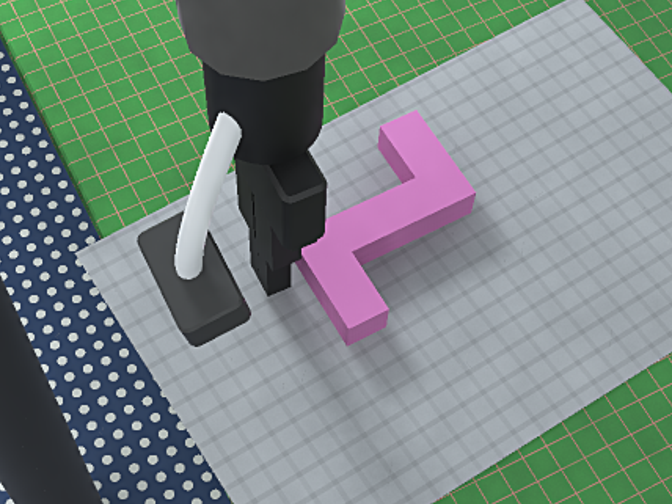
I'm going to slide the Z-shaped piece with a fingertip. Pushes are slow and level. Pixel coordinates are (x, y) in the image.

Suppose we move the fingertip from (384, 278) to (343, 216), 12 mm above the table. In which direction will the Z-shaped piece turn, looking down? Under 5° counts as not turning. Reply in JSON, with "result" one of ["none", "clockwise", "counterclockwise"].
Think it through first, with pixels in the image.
In the image, it goes mostly up.
The center of mass is at (382, 224).
The push's line passes left of the center of mass.
Pushing up, left of the center of mass, turns it clockwise.
Answer: {"result": "clockwise"}
